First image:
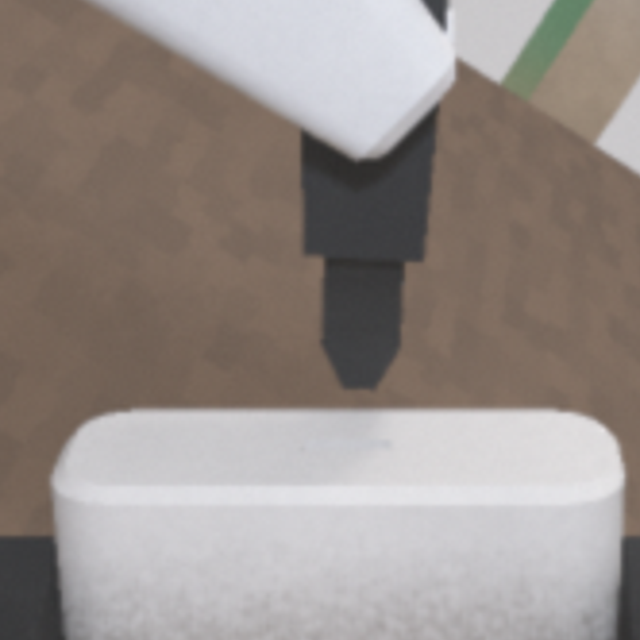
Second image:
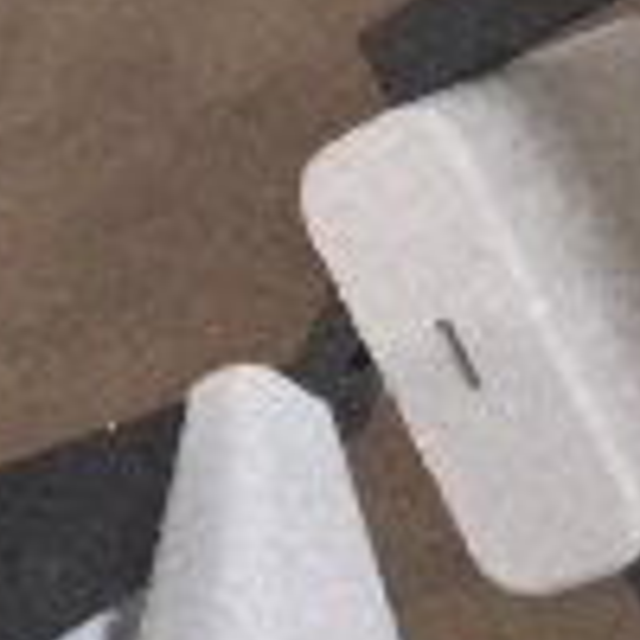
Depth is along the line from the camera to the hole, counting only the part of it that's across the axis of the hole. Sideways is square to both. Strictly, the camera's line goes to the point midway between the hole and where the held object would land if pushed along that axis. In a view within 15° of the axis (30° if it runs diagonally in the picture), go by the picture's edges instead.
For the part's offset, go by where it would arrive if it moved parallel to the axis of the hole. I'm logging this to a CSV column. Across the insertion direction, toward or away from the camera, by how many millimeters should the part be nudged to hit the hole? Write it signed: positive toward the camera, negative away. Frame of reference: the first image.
6.7

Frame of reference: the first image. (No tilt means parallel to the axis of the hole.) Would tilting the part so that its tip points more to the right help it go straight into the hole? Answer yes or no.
yes

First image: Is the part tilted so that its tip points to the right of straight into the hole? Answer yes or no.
no

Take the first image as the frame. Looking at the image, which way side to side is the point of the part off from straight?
Left

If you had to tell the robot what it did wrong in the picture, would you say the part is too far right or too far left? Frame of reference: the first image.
I'd say it's too far right.

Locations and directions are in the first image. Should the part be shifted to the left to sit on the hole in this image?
Yes
